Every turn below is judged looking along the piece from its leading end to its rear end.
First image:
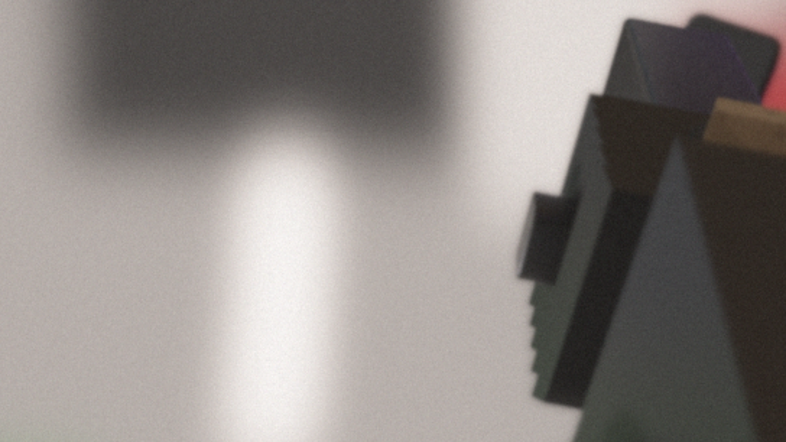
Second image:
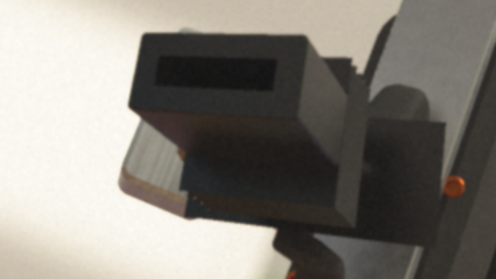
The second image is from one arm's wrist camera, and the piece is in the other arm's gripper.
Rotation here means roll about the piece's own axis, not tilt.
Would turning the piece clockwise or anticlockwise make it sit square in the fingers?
Clockwise
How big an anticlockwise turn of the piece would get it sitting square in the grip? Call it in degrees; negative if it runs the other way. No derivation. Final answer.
-13
